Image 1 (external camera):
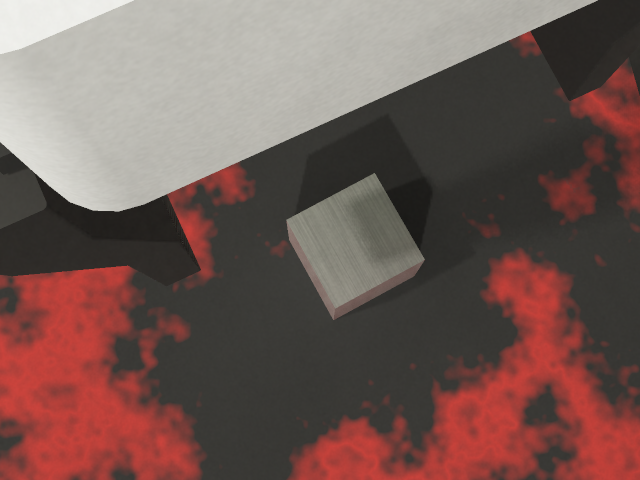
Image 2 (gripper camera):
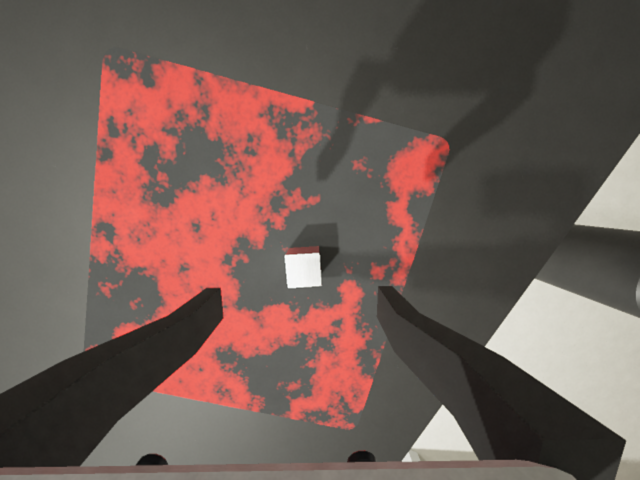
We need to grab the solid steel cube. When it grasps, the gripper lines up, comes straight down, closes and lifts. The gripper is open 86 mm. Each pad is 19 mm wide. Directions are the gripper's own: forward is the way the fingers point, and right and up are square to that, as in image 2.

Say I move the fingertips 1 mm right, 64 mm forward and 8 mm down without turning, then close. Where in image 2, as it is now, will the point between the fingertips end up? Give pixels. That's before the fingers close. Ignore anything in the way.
[306, 276]

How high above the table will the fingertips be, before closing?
36 mm

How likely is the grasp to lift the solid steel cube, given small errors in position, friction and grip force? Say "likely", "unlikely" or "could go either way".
unlikely

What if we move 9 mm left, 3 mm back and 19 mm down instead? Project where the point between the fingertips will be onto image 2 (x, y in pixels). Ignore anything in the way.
[283, 336]

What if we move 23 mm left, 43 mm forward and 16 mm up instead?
[272, 255]

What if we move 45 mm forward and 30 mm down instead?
[305, 312]

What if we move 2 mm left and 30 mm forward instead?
[299, 282]
